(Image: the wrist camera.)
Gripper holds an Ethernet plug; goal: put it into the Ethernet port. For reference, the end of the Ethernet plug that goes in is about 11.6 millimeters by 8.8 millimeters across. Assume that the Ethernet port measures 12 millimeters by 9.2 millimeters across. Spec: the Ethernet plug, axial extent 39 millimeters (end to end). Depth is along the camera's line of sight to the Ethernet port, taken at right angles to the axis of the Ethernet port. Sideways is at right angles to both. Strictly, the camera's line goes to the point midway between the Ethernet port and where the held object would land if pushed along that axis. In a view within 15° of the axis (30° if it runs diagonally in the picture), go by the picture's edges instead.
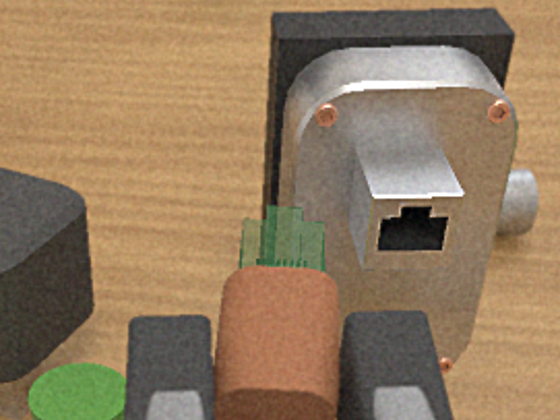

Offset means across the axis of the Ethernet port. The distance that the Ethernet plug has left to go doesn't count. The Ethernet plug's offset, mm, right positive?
-19.6 mm
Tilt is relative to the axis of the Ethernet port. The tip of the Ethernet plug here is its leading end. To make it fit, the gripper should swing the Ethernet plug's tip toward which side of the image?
Left
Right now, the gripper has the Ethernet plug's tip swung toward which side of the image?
Right
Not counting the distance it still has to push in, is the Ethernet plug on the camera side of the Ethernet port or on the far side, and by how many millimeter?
On the camera side, 25.2 mm.
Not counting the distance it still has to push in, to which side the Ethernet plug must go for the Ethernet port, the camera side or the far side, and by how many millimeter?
To the far side, 25.2 mm.
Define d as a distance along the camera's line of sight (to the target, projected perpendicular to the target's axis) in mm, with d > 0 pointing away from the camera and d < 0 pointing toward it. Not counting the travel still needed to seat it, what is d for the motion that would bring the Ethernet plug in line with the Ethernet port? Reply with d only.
25.2
